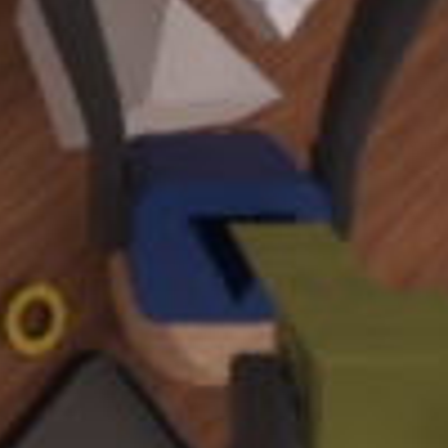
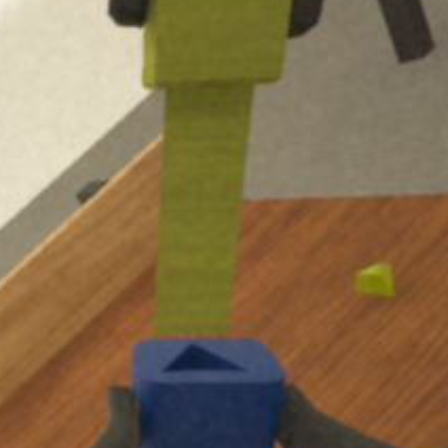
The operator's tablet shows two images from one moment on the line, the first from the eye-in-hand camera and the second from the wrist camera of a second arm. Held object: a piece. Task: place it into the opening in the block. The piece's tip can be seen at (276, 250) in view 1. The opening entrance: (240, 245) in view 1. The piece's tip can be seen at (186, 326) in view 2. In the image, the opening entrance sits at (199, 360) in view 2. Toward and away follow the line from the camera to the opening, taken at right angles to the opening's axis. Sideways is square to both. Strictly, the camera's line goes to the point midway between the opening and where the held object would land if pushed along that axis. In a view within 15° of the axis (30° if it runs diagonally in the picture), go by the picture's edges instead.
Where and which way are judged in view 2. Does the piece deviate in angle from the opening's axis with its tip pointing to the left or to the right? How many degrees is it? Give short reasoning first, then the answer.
Tip at (186, 326)
50 mm back along its center line: (203, 105)
If it were straight, that would be at (203, 105)
The difference has a component of 0.2 px to the right
At about 4.85 px/mm, that's 0.2 / 4.85 = 0.0 mm
Its back end leans asin(0.0 / 50) = 0° that way
Final answer: 0 deg
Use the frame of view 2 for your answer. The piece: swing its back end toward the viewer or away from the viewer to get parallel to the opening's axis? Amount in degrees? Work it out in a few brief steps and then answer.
If it were straight, the piece would be seen about 70° from end-on
It's seen about 69° from end-on
Its back end leans 70 - 69 = 1° toward the viewer, so its tip points away from the viewer
Final answer: away, 1 deg
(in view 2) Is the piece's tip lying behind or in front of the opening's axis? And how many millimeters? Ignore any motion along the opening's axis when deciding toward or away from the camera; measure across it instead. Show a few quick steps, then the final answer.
View 2: tip at (186, 326), opening at (199, 360)
View 1: tip at (276, 250), opening at (240, 245)
Let g be the gap along the axis, d the offset away from view 2's camera, and s the offset to the right in view 2
s ≈ -3.9 mm
In view 2 it looks 8.4 mm out along the axis: 0.92 g + 0.4 d + 0.01 s = 8.4
In view 1 it looks 5.2 mm across the axis (right is positive): -0.67 d - 0.75 s = 5.2
Solving: g = 10.6 mm, d = -3.4 mm
Final answer: in front, 3.4 mm
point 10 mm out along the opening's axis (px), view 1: (249, 263)
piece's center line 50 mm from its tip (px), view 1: (348, 359)
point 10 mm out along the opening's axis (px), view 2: (202, 325)
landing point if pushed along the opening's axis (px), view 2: (184, 365)
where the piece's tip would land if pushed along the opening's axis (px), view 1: (264, 232)
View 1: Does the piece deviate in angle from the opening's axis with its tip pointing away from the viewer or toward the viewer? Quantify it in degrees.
0 deg
